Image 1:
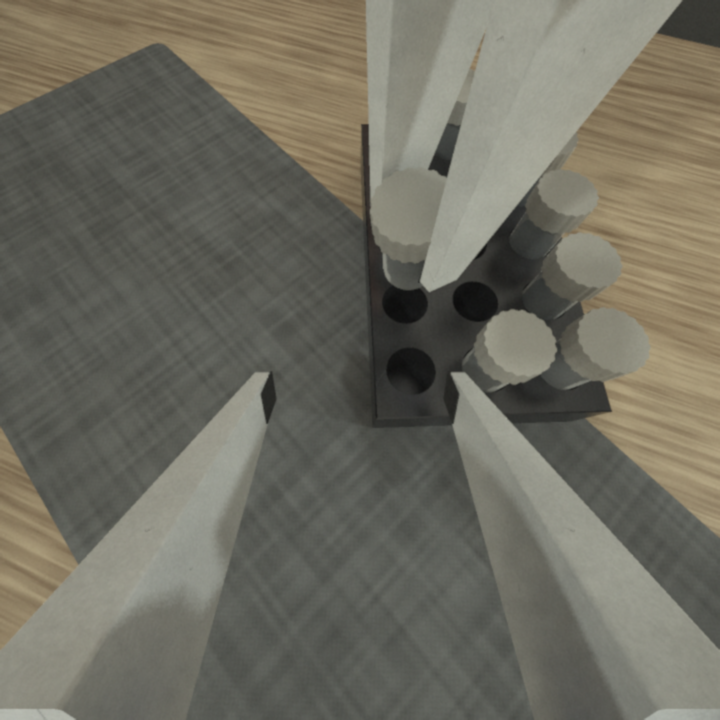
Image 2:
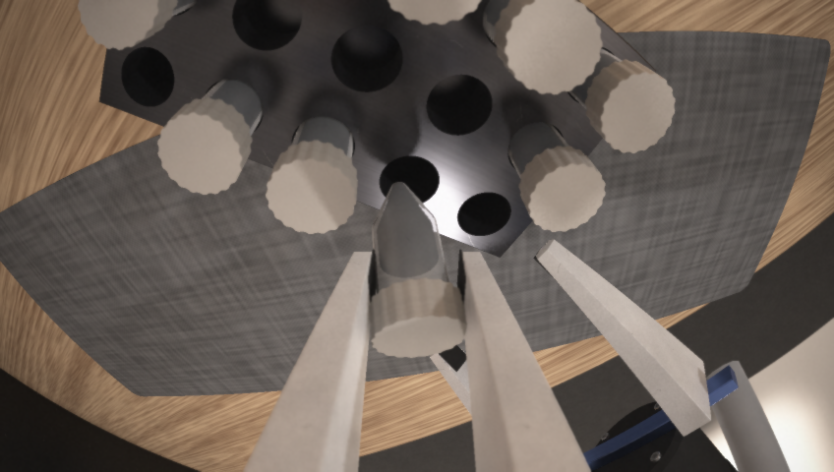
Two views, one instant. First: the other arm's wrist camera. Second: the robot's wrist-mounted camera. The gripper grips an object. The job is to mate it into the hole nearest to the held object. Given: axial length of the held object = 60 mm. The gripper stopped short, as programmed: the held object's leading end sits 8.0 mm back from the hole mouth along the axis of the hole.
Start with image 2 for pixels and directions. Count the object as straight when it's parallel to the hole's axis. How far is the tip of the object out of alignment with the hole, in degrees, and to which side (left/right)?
2 degrees, left
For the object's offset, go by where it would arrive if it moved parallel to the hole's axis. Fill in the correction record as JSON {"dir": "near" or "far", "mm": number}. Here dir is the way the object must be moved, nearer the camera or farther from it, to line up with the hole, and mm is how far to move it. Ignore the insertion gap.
{"dir": "far", "mm": 3.5}
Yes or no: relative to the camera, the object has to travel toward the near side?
No
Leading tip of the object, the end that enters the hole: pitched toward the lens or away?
Toward the lens
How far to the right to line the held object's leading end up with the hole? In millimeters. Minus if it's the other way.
+4.3
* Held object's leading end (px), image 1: (407, 284)
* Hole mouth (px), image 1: (404, 302)
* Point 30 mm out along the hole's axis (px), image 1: (415, 267)
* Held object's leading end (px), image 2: (398, 187)
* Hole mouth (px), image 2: (409, 182)
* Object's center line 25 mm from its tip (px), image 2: (406, 240)
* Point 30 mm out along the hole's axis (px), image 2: (415, 231)
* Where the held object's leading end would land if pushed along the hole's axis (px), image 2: (397, 175)
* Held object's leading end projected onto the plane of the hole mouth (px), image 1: (405, 293)
